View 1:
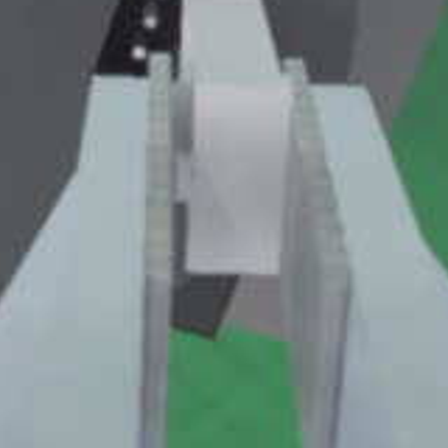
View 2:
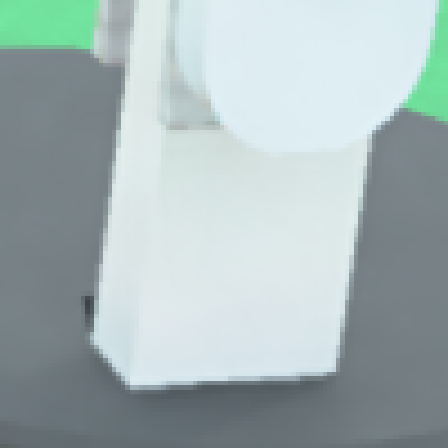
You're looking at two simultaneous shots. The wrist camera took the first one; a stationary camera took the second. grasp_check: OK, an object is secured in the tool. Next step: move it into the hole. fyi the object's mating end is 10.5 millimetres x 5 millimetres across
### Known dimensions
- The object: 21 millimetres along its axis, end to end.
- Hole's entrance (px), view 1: (150, 28)
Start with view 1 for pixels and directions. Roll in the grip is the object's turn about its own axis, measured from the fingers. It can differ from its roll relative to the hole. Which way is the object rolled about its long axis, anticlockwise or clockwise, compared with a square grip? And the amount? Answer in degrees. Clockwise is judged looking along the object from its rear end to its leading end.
0°
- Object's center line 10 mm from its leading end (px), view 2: (239, 172)
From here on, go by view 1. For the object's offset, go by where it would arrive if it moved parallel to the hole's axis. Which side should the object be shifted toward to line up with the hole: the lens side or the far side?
the lens side
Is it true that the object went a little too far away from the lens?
Yes
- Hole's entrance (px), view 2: (201, 325)
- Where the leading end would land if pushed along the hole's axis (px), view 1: (215, 50)
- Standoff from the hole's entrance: 0 mm
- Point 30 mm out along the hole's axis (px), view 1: (146, 218)
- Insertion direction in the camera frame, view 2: [-0.04, 0.89, 0.46]
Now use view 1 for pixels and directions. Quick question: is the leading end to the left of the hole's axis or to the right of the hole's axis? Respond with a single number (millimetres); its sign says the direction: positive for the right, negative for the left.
5
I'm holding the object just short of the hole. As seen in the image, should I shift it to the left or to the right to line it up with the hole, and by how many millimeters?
To the left, 5 mm
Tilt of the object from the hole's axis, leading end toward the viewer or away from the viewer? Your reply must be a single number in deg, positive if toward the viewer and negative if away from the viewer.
1
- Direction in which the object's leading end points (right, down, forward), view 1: [-0.03, -0.37, 0.93]
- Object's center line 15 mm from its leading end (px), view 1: (230, 137)
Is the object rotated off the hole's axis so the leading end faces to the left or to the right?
Left
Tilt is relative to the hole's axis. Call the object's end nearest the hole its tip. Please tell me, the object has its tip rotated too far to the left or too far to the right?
Too far to the left.
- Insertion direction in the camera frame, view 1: [0.00, -0.37, 0.93]
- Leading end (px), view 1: (216, 51)
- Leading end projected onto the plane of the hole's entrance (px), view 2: (211, 367)
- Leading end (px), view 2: (212, 362)
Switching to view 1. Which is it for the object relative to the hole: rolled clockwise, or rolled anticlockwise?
Anticlockwise
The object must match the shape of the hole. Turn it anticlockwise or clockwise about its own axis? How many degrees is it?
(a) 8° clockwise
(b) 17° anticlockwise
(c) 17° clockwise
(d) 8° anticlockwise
c
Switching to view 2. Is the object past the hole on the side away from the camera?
No
